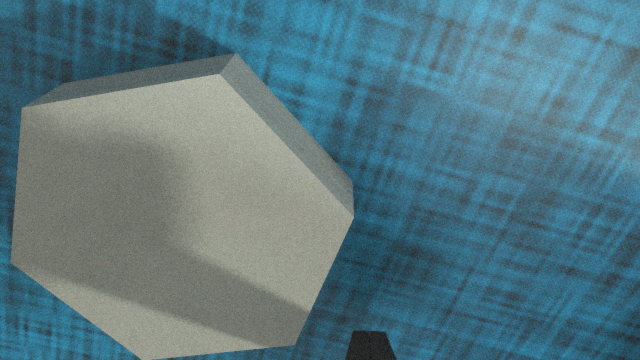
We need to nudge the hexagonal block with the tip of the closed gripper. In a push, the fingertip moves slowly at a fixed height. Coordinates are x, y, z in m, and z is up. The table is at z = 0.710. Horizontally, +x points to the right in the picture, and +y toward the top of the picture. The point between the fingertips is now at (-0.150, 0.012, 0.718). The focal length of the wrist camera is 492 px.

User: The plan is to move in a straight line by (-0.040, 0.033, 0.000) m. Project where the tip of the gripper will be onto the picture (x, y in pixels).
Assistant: (190, 223)

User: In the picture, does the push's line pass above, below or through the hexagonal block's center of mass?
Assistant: Through it

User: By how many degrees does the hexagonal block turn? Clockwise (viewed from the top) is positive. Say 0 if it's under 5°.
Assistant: 0
